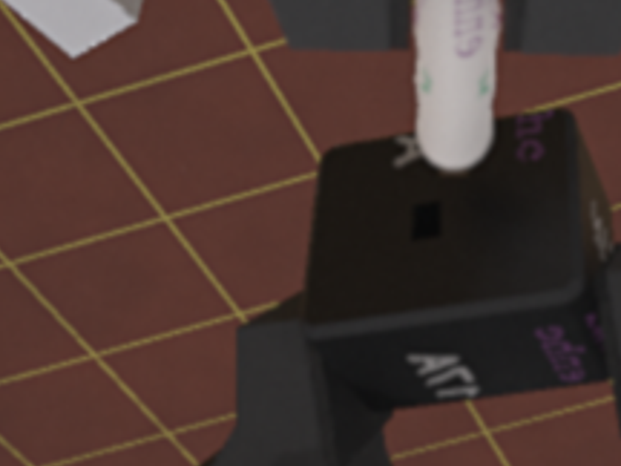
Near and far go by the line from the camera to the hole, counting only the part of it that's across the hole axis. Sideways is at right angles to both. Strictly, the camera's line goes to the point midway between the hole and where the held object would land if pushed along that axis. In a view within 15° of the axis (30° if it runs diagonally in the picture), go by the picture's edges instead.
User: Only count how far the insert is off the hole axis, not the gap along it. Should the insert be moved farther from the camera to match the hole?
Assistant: No
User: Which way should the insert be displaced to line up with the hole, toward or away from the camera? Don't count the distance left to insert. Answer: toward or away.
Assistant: toward
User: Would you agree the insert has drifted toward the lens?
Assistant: No
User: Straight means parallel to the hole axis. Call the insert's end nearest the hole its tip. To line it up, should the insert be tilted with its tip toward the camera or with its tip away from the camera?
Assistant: Tilt it 11° with its tip toward the camera.
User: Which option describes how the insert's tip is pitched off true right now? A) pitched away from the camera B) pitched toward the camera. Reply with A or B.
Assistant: A
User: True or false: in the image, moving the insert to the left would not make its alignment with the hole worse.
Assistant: True
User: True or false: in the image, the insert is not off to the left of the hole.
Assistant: True
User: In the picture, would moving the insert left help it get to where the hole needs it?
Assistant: Yes
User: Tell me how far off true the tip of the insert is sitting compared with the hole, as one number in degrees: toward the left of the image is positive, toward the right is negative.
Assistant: 15°
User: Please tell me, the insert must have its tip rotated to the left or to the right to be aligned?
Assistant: To the right.
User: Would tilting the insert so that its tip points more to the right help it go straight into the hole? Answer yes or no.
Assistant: yes
